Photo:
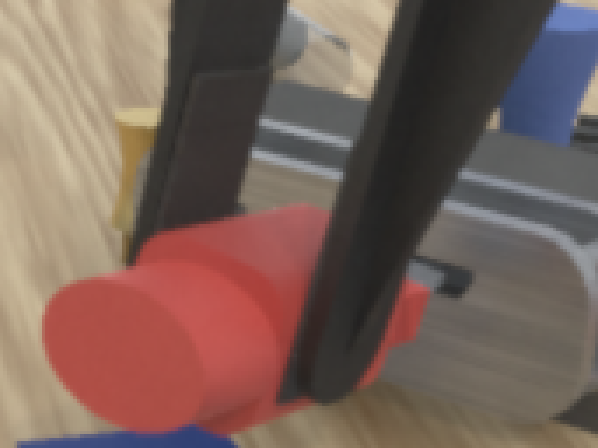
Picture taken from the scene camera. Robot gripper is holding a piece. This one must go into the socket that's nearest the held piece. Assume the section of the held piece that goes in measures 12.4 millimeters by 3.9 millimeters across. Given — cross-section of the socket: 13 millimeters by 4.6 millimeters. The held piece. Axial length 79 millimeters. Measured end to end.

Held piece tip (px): x=411, y=271
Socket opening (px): x=435, y=276
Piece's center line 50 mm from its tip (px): x=242, y=320
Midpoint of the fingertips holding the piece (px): x=239, y=355
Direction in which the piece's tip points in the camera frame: [0.62, -0.21, 0.76]
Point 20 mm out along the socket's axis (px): x=369, y=307
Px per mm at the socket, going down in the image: 6.0
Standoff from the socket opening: 11.0 mm
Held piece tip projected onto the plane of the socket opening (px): x=447, y=255
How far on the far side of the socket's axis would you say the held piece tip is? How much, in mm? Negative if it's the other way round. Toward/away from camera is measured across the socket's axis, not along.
-3.8
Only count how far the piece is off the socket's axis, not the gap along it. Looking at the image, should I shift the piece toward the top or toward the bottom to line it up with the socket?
Shift it toward the bottom of the image.
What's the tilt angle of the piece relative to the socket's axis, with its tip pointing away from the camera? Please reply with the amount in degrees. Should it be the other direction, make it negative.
6
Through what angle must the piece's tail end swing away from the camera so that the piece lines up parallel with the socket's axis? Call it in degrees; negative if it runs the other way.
6
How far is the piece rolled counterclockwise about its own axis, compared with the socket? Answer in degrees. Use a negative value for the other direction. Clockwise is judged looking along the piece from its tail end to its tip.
-8
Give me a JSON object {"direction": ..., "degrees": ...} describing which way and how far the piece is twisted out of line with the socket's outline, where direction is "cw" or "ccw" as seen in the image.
{"direction": "cw", "degrees": 8}
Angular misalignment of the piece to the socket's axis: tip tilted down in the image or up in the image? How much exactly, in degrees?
Down, 4 degrees
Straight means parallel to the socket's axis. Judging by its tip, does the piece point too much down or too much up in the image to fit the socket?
down
